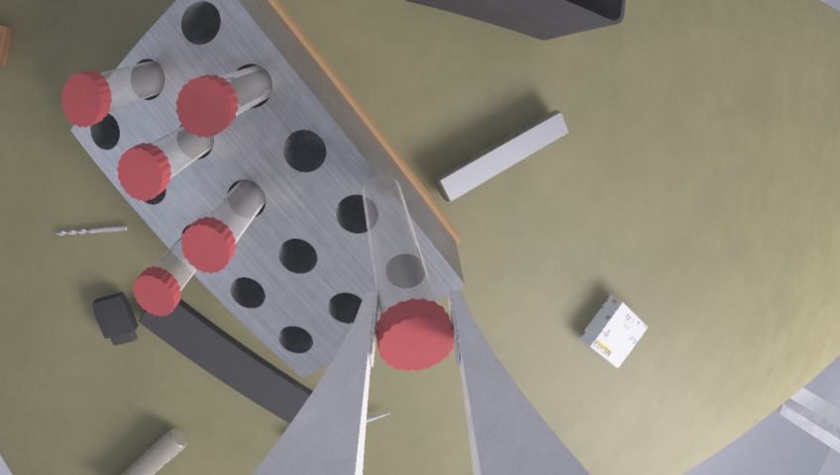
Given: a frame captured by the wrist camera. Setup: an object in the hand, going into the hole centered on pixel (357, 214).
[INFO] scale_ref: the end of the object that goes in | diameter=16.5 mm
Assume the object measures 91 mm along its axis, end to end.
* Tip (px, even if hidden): (381, 191)
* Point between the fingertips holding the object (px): (413, 295)
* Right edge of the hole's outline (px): (377, 218)
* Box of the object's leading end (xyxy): [364, 175, 398, 206]
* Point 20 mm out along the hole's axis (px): (352, 233)
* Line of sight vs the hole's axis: 24.2°
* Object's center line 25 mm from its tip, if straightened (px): (377, 214)
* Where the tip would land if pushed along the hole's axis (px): (382, 184)

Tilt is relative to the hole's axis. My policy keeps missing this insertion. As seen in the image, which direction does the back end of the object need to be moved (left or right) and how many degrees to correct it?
Left, 9.8 degrees

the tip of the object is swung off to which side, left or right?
left

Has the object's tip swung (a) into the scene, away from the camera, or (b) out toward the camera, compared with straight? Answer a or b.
b

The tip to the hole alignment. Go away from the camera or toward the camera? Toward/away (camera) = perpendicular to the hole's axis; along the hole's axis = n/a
Away

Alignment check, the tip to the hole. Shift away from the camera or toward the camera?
Away
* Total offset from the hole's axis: 18.8 mm
